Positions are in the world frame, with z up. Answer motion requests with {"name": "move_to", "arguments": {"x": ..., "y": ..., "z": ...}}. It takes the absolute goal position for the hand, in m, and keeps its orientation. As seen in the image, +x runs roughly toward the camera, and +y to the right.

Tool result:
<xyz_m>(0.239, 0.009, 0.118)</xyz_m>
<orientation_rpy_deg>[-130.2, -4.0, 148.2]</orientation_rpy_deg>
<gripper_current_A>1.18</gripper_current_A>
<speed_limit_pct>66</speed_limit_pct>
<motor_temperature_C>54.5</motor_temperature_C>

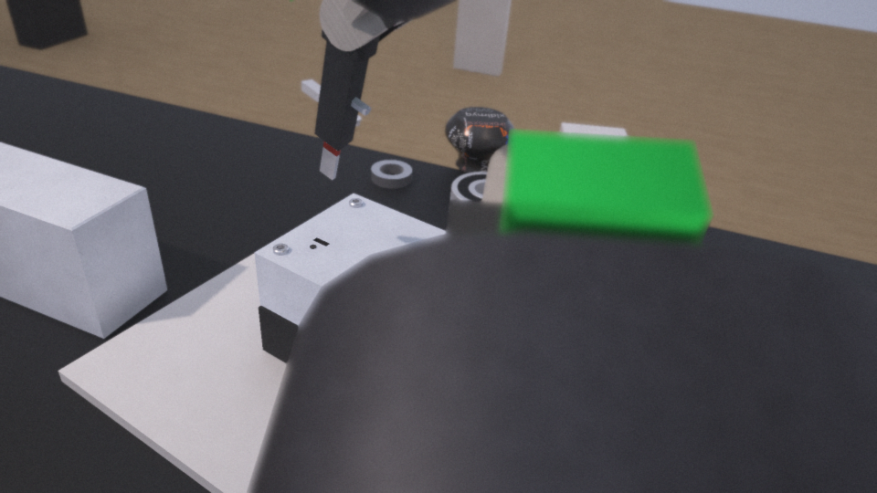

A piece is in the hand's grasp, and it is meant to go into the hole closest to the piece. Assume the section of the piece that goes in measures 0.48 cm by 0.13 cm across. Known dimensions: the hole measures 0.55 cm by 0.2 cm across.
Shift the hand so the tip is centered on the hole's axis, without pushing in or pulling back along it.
{"name": "move_to", "arguments": {"x": 0.237, "y": 0.006, "z": 0.118}}
